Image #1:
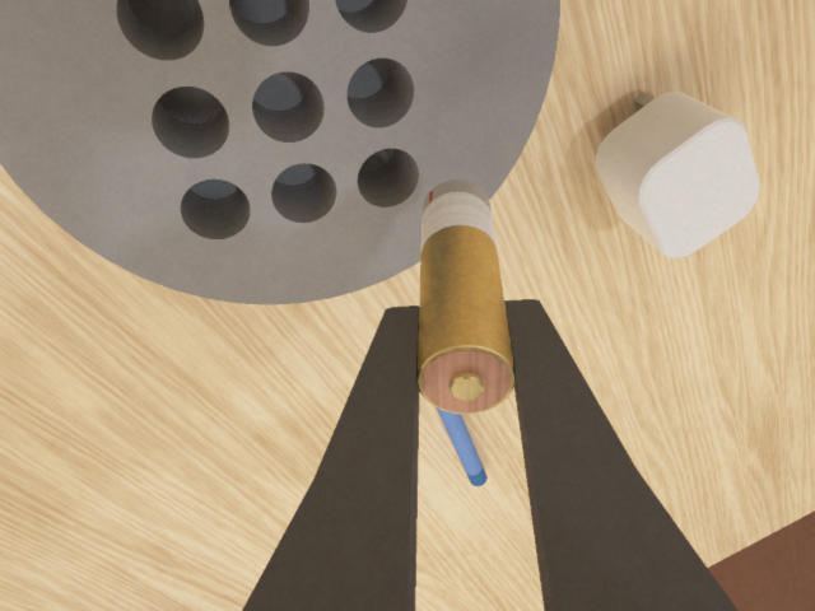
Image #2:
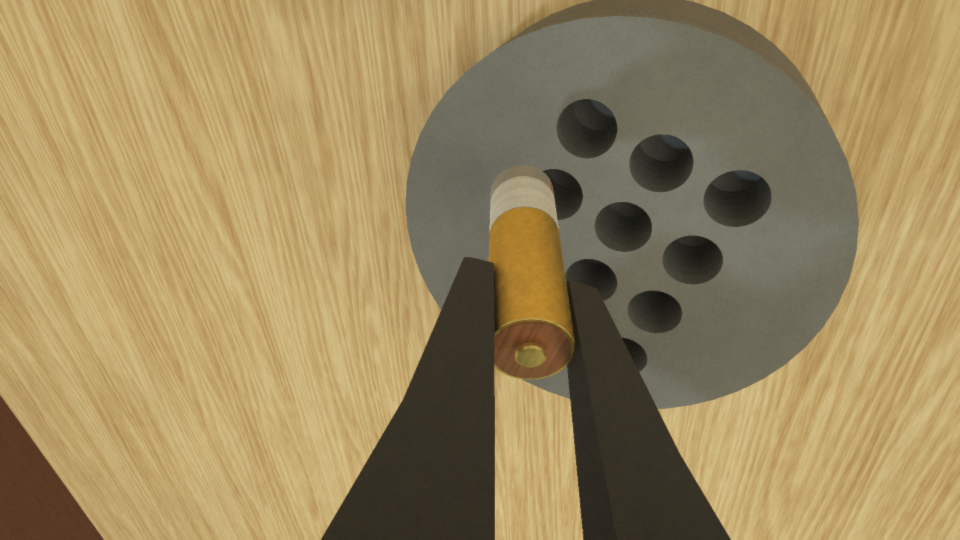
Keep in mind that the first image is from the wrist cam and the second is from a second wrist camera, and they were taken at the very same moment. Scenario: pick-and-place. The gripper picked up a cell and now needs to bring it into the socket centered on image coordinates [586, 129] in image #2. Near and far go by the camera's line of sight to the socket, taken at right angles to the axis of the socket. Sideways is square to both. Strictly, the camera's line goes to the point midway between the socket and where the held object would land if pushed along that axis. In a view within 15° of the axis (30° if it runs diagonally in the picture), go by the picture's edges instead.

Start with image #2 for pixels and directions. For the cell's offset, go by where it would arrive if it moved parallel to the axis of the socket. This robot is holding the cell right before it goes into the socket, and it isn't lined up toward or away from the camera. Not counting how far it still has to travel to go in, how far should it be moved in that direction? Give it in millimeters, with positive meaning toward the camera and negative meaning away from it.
+8 mm

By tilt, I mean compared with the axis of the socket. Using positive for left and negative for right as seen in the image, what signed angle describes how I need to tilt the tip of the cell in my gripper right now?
-18°
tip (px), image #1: [456, 209]
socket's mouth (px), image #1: [388, 178]
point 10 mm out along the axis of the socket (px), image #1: [398, 195]
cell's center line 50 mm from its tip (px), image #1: [466, 383]
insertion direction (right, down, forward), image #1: [-0.28, -0.57, 0.77]
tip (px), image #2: [521, 192]
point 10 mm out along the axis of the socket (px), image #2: [579, 142]
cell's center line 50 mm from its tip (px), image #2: [530, 352]
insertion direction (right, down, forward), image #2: [0.33, -0.52, 0.79]
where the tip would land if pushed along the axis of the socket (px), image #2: [554, 141]
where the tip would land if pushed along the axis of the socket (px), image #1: [410, 148]
